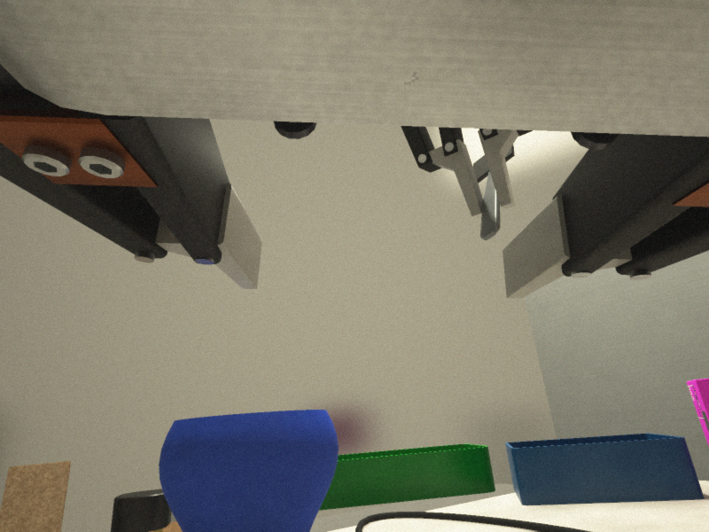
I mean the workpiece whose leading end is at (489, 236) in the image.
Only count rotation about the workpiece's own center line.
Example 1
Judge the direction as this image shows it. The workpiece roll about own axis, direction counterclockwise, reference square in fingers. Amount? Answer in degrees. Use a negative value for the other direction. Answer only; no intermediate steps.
18
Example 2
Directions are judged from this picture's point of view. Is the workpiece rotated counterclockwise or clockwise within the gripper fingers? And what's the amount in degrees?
18° counterclockwise
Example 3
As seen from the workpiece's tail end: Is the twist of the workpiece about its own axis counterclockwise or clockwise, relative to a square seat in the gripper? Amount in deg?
18° clockwise
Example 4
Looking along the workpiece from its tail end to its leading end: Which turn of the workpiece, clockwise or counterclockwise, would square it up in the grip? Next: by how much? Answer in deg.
18° counterclockwise
